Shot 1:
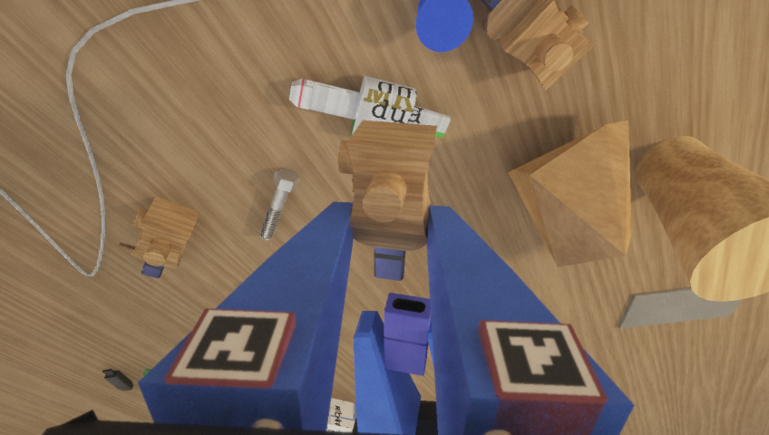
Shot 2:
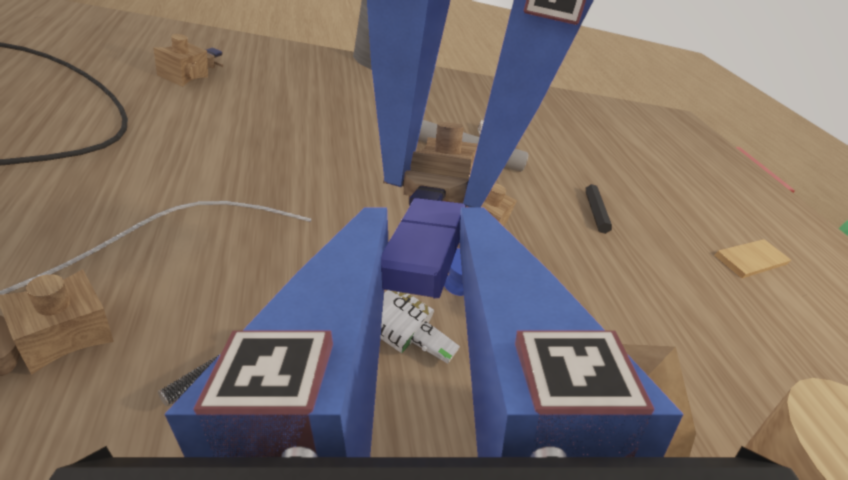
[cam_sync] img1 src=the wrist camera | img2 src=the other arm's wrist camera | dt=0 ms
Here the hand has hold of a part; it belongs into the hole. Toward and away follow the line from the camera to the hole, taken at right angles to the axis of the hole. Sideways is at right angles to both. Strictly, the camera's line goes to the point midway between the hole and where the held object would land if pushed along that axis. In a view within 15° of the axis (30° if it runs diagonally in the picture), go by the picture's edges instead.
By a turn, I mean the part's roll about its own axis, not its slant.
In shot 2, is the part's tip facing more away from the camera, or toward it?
toward

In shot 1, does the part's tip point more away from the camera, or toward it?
away

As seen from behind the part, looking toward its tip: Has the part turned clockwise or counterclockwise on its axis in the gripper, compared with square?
clockwise

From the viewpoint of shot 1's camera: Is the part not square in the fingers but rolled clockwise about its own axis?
yes

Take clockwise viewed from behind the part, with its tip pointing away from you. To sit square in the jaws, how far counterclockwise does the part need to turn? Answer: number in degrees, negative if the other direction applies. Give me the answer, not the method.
+8
